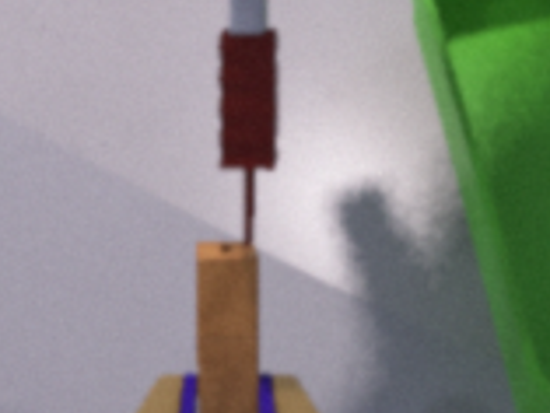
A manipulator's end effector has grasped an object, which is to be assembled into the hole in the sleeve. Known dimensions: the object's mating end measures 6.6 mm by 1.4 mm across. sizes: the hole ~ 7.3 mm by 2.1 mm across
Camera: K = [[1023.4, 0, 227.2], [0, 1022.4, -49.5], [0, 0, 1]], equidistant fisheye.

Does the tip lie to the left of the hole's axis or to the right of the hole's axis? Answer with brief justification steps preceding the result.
Tip at [249, 242], hole at [226, 249]
Gap along the axis ≈ 3.7 mm
Pushed straight in, it lands at [249, 263]
Its miss has a component of 22.7 px right
Scale that way ≈ 5.62 px/mm
Offset = 22.7 / 5.62 = 4.0 mm
So: right
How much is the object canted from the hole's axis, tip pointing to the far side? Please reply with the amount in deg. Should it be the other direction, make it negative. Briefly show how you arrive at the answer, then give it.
If it were straight, the object would be seen about 80° from end-on
It's seen about 74° from end-on
Its tail end leans 80 - 74 = 6° to the near side, so its tip points to the far side
So: 6
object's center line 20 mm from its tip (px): [249, 128]
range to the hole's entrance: 19.1 cm
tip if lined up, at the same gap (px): [226, 229]
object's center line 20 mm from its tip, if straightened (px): [249, 126]
